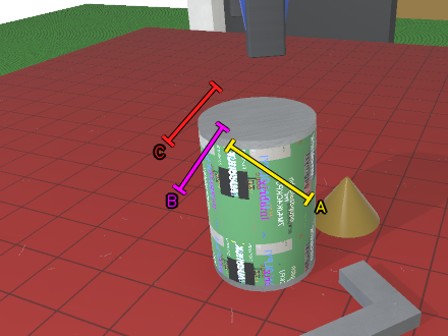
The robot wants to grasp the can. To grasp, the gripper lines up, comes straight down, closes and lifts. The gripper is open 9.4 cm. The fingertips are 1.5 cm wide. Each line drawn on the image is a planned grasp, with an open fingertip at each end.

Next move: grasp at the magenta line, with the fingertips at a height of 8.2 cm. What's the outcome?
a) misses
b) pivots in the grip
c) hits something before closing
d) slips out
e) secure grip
d
